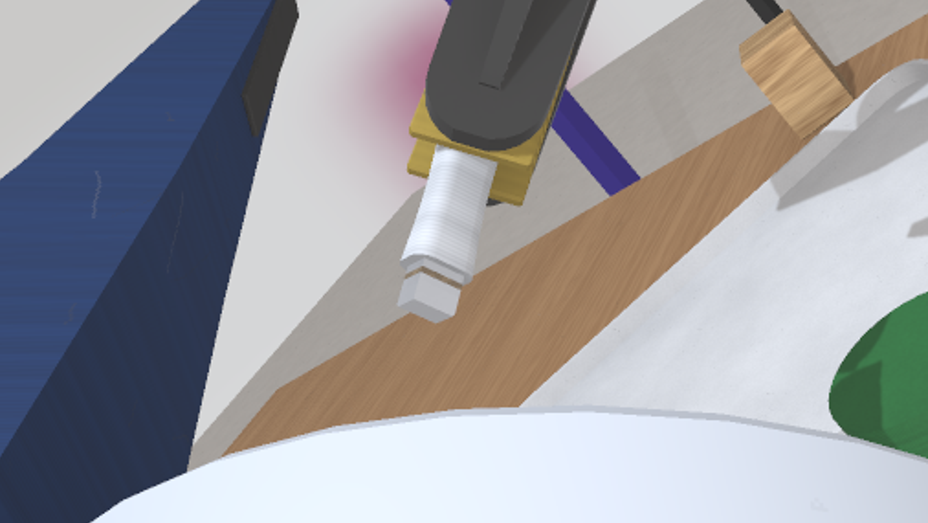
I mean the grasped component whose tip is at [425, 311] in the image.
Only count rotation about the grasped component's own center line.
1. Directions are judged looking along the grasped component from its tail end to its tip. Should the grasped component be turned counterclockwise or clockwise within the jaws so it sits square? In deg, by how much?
29° clockwise
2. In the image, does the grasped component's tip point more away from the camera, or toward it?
toward
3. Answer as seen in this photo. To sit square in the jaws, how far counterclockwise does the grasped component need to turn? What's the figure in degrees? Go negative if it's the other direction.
29
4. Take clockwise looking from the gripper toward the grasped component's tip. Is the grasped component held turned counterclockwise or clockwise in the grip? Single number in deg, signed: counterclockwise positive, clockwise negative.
29
